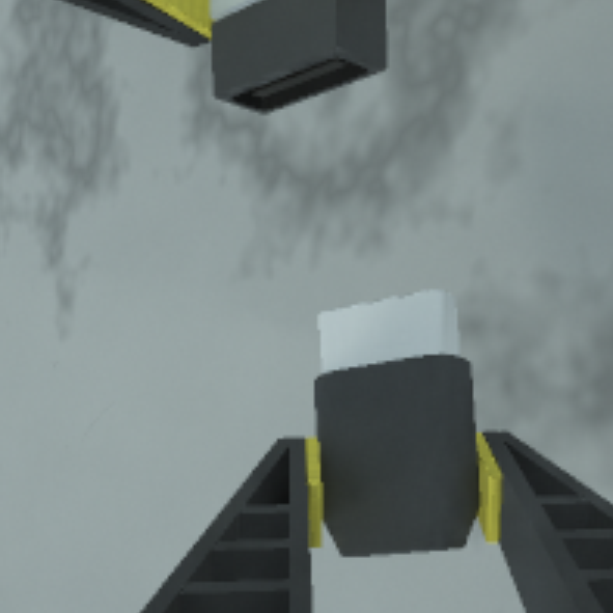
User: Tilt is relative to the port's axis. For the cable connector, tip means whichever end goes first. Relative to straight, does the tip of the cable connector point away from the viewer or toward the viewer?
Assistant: away

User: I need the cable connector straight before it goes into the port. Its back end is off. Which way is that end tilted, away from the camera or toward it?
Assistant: Toward the camera.

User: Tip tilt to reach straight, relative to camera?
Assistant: 6° toward the camera.

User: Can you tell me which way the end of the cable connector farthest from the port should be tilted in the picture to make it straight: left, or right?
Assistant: Left

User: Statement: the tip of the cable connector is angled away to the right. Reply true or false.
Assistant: false

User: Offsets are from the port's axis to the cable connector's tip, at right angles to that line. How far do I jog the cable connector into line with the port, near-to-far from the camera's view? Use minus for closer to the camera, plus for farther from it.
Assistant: -13.4 mm

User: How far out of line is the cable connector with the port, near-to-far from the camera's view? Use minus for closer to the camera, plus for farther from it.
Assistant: +13.4 mm

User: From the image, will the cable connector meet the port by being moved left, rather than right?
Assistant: Yes

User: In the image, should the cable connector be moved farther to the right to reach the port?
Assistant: No

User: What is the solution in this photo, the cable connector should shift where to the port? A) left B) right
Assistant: A
